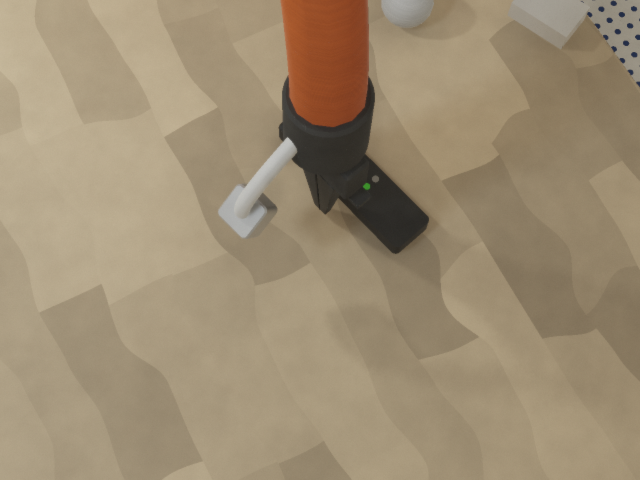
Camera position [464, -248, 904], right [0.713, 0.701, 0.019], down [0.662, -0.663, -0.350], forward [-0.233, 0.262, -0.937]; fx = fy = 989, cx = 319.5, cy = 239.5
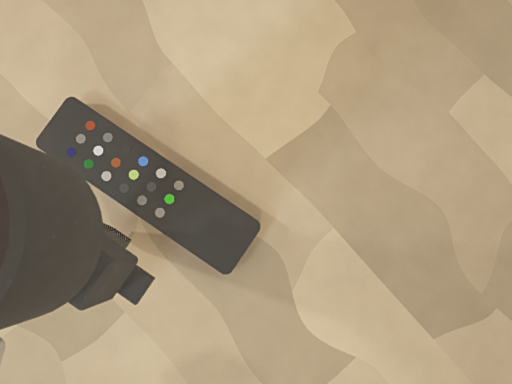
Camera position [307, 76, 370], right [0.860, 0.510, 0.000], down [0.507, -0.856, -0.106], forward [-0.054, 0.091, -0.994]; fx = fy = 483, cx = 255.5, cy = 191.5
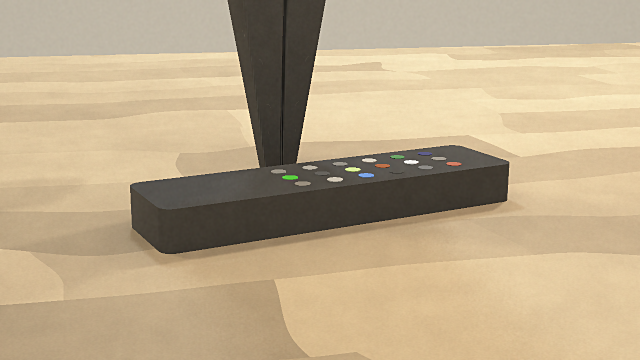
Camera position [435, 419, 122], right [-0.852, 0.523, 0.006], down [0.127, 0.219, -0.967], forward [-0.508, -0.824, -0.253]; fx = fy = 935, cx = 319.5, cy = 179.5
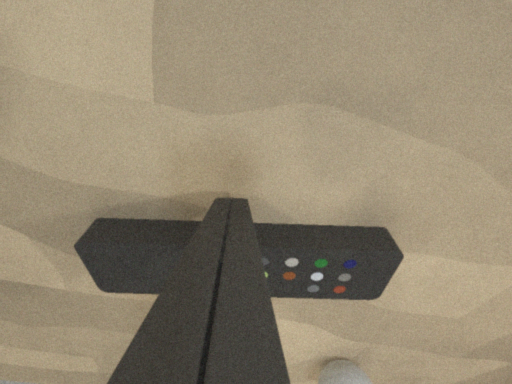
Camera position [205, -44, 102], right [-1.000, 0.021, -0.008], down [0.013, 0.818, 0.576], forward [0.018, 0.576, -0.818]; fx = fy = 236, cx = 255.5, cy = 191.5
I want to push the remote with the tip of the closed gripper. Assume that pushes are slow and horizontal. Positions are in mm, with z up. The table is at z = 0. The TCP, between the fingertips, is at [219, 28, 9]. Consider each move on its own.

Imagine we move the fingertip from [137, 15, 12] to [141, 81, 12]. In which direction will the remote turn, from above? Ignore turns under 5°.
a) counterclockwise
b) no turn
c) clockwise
c

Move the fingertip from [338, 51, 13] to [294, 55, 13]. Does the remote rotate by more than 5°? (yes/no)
no

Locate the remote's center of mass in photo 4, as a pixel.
[241, 261]

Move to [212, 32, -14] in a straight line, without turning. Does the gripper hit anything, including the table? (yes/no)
yes

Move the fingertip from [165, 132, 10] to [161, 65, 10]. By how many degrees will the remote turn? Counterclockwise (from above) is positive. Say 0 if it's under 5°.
21

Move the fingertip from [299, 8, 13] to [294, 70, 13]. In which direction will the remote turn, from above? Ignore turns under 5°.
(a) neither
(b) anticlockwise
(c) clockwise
b
